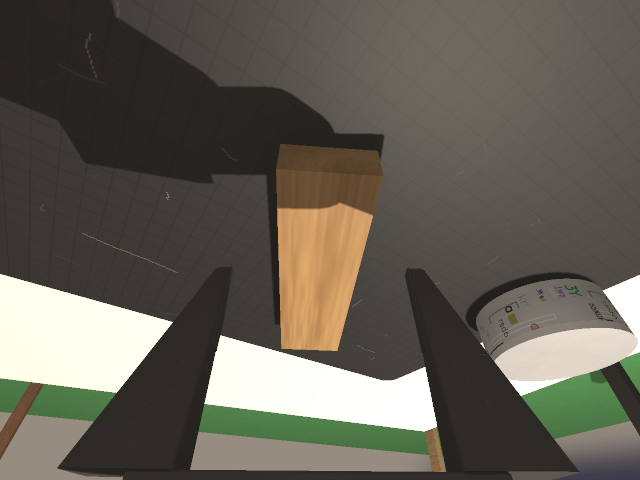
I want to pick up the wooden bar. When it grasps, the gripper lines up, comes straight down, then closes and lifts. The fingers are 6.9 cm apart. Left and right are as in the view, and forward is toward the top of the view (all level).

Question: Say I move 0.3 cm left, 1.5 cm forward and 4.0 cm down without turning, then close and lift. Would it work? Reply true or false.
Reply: true
